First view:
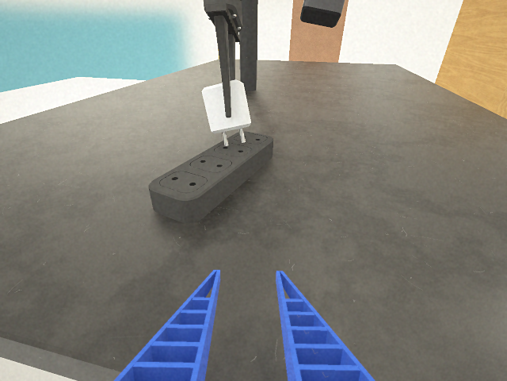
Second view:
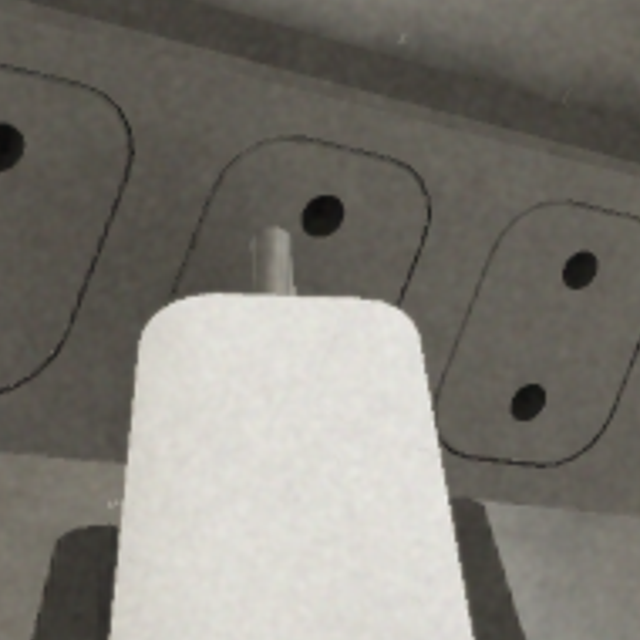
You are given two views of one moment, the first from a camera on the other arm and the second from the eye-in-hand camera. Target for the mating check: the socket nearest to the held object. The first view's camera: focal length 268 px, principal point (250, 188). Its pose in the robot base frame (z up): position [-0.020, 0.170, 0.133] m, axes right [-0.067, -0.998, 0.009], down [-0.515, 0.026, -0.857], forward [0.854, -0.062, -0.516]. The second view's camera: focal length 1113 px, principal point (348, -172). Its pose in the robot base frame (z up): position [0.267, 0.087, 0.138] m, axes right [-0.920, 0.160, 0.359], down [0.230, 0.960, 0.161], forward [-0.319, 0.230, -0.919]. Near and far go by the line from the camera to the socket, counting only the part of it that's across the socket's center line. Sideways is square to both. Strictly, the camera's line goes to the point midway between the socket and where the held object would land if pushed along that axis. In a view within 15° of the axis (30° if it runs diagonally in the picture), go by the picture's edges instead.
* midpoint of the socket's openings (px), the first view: (232, 149)
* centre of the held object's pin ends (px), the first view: (235, 144)
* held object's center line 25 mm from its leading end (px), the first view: (230, 120)
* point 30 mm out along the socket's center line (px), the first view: (232, 121)
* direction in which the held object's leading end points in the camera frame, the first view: [0.20, 0.95, 0.24]
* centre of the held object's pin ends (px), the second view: (262, 303)
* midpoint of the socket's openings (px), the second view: (294, 290)
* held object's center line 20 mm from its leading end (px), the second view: (266, 465)
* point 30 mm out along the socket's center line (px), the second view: (394, 463)
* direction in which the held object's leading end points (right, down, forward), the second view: [-0.09, -0.40, 0.91]
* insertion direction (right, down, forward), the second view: [-0.36, -0.16, 0.92]
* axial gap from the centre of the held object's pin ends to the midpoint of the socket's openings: 4 mm
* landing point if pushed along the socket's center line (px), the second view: (253, 285)
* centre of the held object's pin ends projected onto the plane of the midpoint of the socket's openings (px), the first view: (235, 147)
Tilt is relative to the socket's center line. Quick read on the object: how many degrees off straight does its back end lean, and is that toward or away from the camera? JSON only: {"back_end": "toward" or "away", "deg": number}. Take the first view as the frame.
{"back_end": "away", "deg": 18}
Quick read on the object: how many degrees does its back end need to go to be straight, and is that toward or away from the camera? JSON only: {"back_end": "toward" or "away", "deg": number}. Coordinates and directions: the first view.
{"back_end": "toward", "deg": 18}
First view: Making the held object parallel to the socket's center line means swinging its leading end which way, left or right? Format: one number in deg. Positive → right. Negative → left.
-11
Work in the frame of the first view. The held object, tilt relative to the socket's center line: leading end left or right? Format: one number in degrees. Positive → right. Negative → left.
11
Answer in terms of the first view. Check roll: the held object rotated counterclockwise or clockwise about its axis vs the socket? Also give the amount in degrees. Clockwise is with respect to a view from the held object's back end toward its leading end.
18 degrees counterclockwise
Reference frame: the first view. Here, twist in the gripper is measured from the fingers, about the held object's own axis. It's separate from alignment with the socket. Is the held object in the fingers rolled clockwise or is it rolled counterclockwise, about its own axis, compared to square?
clockwise
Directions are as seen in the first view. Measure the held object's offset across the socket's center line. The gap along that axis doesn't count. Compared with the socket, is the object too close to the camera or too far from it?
Too far
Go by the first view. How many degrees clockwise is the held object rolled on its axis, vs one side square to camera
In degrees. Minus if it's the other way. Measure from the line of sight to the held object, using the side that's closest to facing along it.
16
